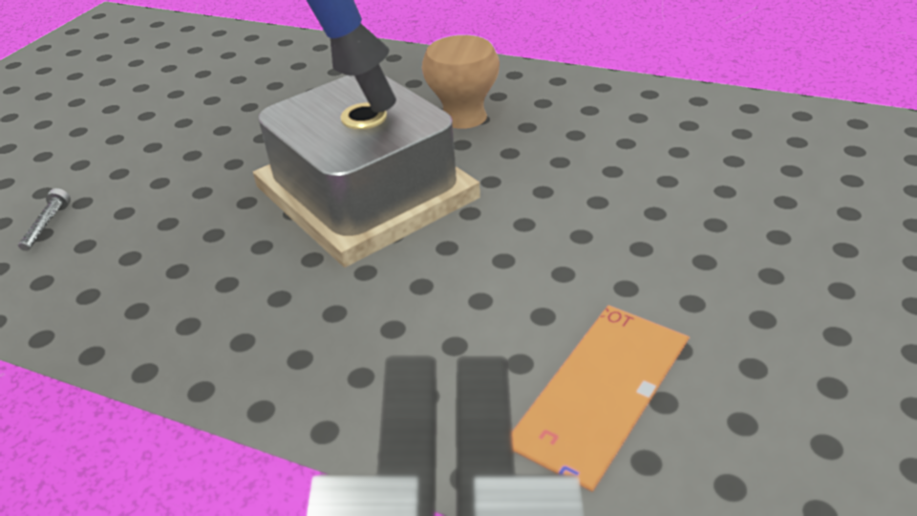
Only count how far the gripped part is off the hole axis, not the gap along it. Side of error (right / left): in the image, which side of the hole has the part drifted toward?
Right
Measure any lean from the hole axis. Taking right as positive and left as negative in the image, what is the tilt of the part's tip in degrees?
18°
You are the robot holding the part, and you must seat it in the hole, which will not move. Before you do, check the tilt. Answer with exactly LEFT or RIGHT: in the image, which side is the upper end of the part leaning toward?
LEFT
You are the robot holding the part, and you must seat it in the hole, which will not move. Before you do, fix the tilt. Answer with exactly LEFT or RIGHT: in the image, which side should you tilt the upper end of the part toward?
RIGHT
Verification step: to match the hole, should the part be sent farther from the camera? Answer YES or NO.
NO
